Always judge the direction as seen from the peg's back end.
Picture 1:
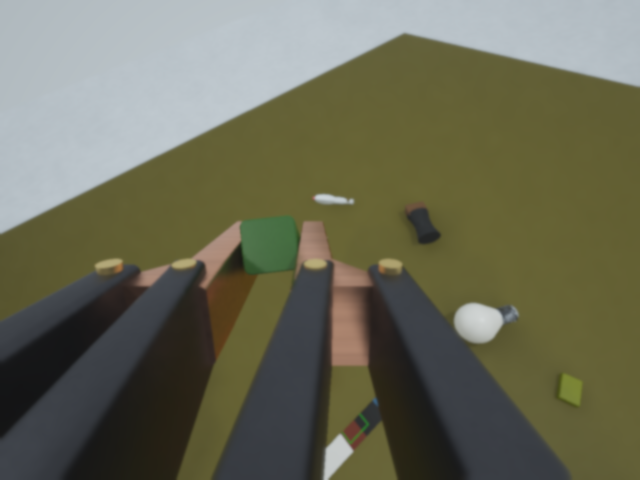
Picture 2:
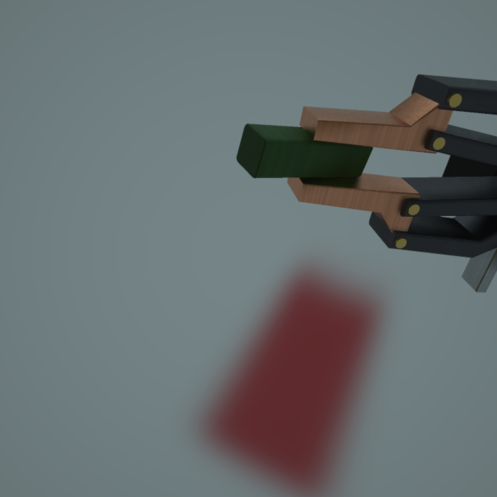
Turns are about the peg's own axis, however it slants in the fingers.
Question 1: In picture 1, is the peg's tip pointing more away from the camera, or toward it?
Away
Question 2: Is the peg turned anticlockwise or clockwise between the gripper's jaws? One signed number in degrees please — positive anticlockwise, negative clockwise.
7
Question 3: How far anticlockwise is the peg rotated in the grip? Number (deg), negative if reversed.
7
